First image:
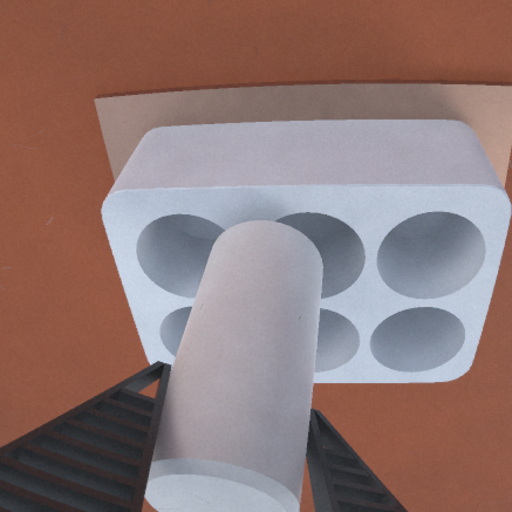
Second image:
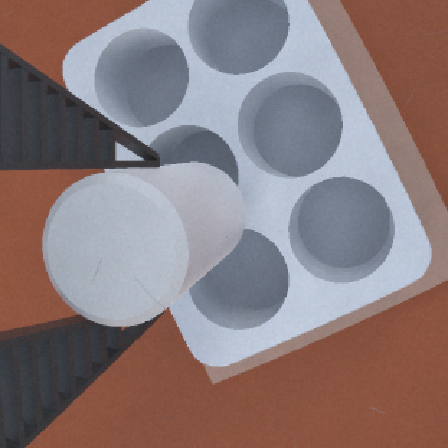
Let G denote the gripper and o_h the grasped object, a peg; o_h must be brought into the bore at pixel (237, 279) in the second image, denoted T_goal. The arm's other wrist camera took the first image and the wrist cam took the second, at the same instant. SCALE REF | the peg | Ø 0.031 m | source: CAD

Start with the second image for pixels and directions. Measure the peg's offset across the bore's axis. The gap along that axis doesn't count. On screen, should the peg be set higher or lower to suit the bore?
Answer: lower

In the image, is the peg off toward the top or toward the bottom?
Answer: Top

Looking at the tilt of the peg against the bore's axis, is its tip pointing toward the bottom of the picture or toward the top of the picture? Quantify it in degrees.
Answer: Up, 2.1 deg

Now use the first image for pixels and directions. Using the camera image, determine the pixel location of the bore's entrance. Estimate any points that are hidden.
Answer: [188, 258]

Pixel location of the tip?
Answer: [266, 262]

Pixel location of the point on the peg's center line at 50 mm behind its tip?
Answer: [235, 414]

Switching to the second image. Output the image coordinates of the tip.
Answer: [195, 213]

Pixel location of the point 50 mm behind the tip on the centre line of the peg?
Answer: [143, 236]

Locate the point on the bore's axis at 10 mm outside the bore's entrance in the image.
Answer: [230, 285]

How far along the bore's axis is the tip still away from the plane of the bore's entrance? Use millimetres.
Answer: 3.7 mm

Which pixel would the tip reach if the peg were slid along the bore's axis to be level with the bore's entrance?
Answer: [198, 212]

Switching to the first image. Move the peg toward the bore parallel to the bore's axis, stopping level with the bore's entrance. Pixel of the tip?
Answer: [268, 253]

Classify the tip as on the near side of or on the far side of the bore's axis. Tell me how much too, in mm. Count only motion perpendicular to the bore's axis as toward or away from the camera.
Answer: Near side, 8.5 mm

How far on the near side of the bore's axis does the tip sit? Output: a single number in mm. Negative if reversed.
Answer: 8.5
